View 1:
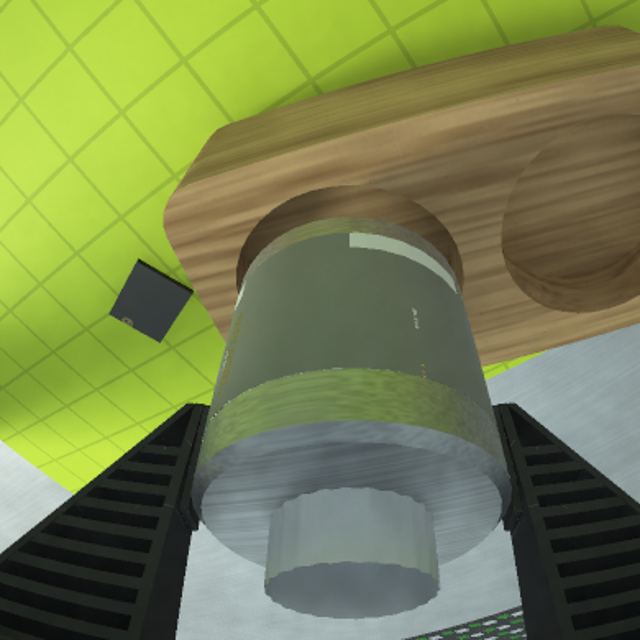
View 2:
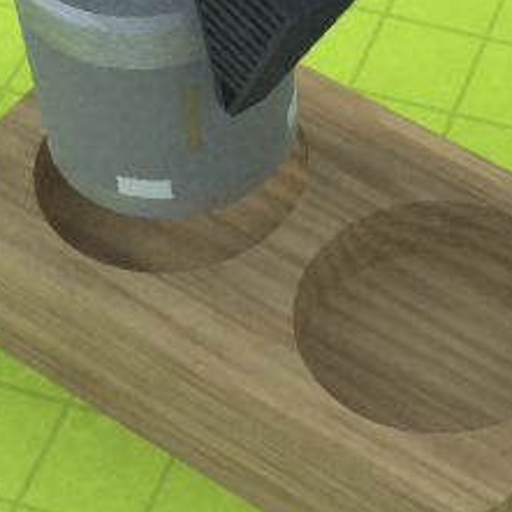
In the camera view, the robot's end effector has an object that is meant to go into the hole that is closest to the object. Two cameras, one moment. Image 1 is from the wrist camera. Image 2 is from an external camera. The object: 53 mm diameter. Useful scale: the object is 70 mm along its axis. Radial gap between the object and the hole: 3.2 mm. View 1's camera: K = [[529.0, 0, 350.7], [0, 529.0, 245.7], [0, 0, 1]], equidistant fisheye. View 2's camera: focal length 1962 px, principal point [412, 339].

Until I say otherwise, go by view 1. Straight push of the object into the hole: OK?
Yes. It's lined up and straight, so push it straight in.
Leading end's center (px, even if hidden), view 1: [350, 309]
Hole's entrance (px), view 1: [349, 289]
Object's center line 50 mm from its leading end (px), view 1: [351, 489]
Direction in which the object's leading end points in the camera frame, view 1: [-0.01, -0.53, 0.85]
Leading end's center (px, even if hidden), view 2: [173, 127]
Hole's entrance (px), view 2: [171, 164]
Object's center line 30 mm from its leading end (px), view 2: [158, 27]
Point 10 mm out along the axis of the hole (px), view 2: [166, 133]
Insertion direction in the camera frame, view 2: [0.01, 0.58, 0.81]
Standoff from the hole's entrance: 11 mm
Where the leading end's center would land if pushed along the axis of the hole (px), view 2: [179, 160]
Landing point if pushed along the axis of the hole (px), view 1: [350, 283]
